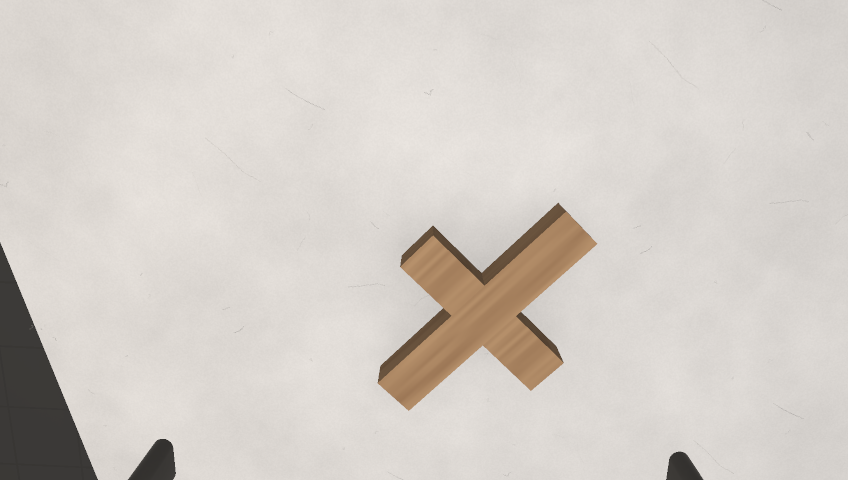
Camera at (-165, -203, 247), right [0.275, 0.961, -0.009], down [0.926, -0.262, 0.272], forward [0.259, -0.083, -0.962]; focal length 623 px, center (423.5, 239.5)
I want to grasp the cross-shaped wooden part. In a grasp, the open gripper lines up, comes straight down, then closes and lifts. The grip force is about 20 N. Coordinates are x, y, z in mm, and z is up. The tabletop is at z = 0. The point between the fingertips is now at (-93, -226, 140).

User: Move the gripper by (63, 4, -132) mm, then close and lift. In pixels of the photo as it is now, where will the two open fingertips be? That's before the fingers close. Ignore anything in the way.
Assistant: (360, 391) and (587, 397)

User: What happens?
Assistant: A finger catches its edge, and pushes it aside.
